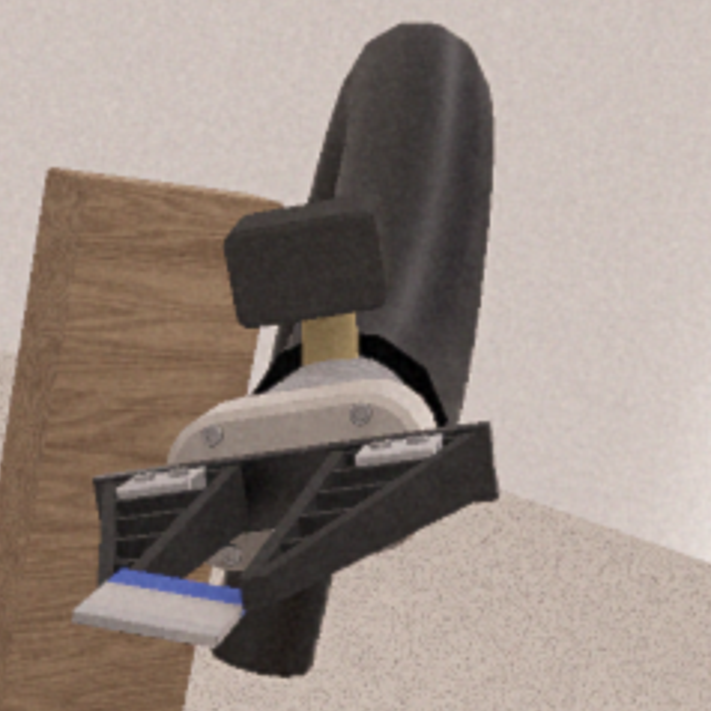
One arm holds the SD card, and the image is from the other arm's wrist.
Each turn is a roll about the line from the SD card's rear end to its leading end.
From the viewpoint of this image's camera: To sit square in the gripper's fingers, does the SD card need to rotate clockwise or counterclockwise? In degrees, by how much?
counterclockwise, 17°
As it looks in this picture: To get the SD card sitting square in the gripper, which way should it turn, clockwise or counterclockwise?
counterclockwise
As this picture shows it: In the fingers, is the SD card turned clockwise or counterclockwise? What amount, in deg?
clockwise, 17°
